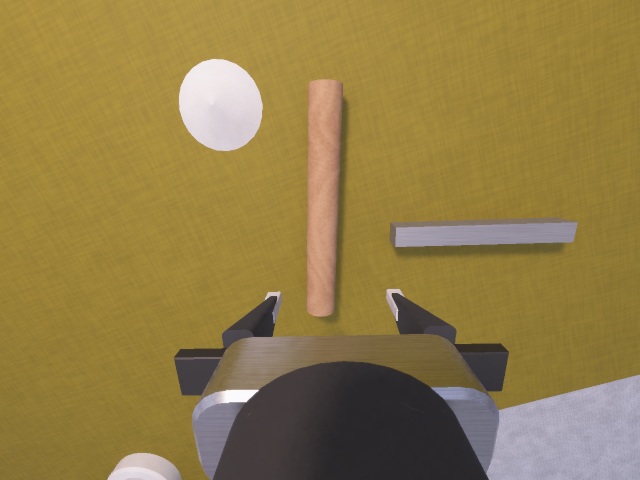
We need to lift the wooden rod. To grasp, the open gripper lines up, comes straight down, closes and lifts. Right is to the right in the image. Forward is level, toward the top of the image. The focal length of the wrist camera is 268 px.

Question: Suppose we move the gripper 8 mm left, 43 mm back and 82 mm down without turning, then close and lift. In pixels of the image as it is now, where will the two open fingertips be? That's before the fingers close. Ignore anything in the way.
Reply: [288, 296] and [355, 295]

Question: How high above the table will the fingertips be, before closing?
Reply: 27 mm

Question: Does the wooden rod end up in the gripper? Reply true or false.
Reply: false

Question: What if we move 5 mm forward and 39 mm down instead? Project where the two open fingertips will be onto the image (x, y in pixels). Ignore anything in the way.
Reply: [289, 265] and [375, 263]

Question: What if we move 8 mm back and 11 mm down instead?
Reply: [284, 299] and [381, 296]

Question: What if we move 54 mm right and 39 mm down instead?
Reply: [360, 272] and [446, 270]

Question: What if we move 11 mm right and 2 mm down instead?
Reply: [299, 295] and [402, 292]

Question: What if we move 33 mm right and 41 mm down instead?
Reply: [333, 271] and [418, 269]

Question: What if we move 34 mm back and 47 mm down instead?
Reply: [292, 307] and [370, 305]

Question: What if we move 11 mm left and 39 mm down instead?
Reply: [275, 272] and [360, 270]

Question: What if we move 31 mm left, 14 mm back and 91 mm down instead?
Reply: [265, 264] and [332, 262]
